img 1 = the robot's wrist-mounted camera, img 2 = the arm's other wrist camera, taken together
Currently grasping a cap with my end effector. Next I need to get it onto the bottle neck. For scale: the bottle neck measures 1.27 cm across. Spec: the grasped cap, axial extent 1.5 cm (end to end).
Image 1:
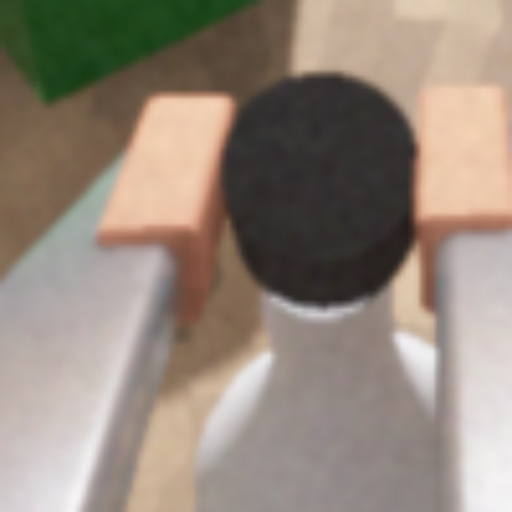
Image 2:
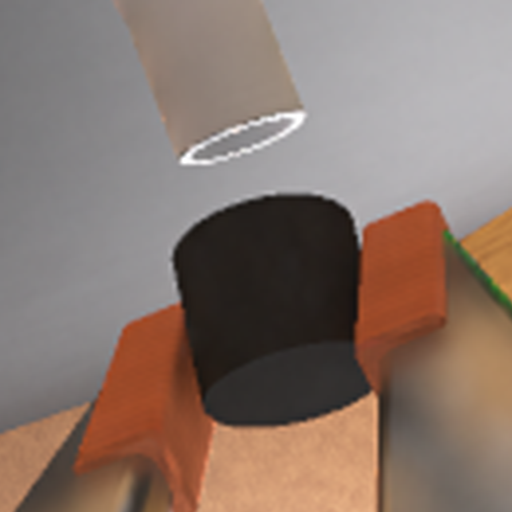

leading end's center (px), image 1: (326, 220)
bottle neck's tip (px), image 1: (324, 263)
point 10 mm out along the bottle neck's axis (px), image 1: (317, 196)
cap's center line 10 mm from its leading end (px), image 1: (322, 183)
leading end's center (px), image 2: (263, 239)
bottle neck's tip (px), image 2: (242, 139)
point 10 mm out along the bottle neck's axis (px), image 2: (280, 238)
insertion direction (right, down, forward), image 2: [-0.37, -0.91, 0.18]
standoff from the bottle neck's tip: 10 mm
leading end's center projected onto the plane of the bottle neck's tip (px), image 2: (225, 140)
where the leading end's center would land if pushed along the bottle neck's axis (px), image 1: (334, 287)
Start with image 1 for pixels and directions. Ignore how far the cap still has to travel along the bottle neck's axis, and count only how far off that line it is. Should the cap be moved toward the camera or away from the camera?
away from the camera
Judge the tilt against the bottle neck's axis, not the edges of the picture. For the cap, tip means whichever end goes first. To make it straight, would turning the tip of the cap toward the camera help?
Yes
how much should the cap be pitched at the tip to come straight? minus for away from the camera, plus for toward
+20°
